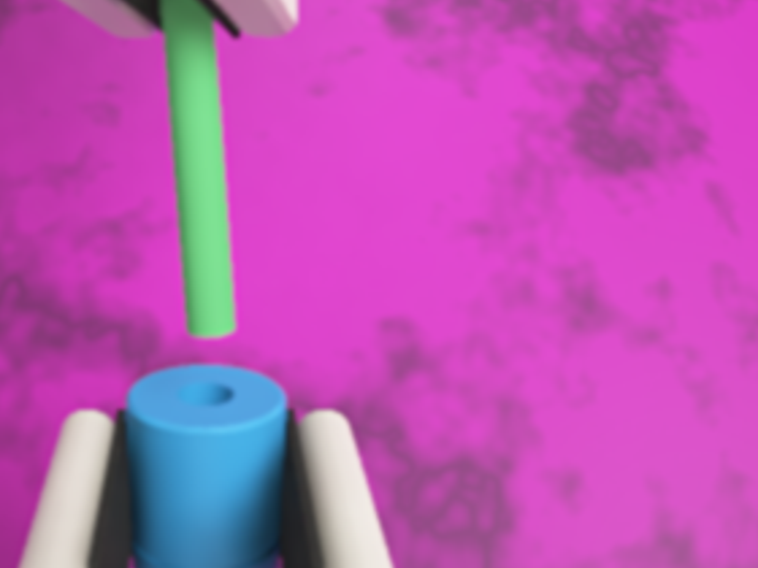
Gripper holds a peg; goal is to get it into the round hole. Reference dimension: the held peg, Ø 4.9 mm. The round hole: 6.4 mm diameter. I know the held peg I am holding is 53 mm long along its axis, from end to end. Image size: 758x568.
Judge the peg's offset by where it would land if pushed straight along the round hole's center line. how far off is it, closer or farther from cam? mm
closer, 5 mm
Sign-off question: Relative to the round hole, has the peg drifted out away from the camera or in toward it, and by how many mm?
In toward the camera, 5 mm
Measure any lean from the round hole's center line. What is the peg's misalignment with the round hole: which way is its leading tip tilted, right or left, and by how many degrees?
Right, 4 degrees
